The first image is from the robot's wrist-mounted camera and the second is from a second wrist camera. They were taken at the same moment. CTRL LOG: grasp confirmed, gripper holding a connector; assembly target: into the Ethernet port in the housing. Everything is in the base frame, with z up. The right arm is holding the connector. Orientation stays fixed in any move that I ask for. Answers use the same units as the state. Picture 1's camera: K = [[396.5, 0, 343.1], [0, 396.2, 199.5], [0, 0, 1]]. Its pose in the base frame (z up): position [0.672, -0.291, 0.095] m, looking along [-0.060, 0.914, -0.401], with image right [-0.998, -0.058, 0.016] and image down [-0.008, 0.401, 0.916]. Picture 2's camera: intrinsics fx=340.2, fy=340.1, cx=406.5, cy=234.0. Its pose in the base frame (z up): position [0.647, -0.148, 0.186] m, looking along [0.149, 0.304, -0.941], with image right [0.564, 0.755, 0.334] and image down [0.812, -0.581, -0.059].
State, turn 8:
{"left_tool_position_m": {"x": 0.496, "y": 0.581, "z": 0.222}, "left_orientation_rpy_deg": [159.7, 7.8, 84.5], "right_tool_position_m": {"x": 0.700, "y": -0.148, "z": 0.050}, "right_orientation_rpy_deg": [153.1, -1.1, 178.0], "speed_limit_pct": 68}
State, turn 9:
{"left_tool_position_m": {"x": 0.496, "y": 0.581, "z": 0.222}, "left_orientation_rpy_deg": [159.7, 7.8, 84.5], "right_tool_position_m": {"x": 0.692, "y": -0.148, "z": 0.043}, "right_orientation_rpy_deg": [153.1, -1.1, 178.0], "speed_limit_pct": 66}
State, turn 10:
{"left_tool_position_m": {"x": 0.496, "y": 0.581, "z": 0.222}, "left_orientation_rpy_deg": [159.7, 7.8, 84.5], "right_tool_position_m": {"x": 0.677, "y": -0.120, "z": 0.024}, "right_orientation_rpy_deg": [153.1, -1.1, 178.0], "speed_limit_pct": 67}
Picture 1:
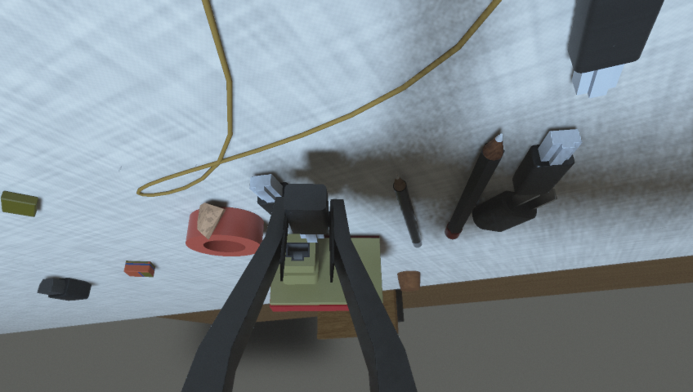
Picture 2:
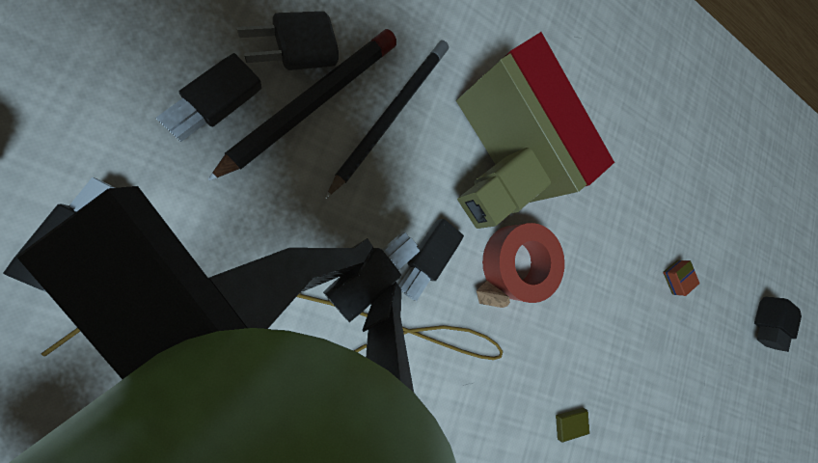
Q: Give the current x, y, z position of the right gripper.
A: {"x": 0.677, "y": -0.120, "z": 0.024}
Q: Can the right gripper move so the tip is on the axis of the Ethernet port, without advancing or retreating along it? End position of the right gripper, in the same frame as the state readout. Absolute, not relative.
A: {"x": 0.687, "y": -0.120, "z": 0.021}
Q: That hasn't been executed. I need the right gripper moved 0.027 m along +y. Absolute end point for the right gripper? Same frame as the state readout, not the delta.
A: {"x": 0.677, "y": -0.093, "z": 0.024}
